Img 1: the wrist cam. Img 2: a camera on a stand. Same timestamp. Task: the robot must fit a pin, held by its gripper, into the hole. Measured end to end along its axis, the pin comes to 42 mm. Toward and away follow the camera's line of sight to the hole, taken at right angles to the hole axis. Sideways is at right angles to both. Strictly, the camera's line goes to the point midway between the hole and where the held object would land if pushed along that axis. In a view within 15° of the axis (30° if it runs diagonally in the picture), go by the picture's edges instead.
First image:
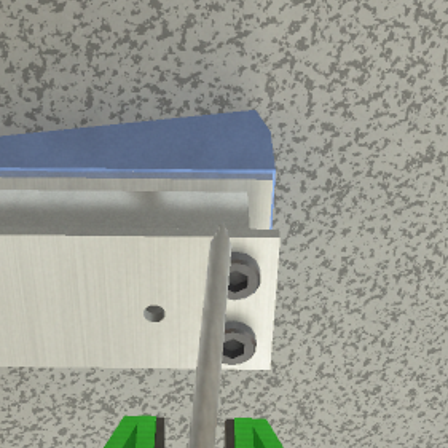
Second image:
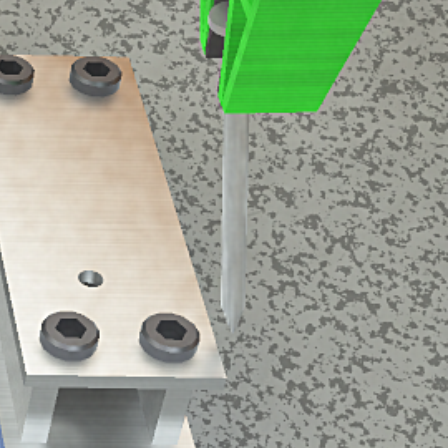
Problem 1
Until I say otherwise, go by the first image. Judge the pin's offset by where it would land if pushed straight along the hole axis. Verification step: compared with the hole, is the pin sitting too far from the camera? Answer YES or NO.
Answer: NO

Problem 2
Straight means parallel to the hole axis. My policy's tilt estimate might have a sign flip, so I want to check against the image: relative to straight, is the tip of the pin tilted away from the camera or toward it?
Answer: The tip is tilted toward the camera.

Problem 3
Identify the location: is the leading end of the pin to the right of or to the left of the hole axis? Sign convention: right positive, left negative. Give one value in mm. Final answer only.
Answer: 8.5

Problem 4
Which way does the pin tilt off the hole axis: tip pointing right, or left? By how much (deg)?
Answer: right, 4°

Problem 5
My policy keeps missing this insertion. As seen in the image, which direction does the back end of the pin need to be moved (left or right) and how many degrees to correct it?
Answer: Right, 4 degrees
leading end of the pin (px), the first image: (222, 223)
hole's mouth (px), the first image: (154, 313)
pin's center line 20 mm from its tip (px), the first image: (210, 348)
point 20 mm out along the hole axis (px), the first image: (146, 421)
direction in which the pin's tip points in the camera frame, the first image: [0.09, -0.72, 0.68]
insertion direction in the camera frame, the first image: [0.02, -0.59, 0.80]
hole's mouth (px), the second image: (90, 278)
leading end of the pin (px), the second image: (232, 331)
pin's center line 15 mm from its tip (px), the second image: (234, 226)
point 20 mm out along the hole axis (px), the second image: (121, 144)
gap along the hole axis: 0.2 mm
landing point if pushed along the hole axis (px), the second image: (232, 333)
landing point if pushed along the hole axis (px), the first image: (222, 222)
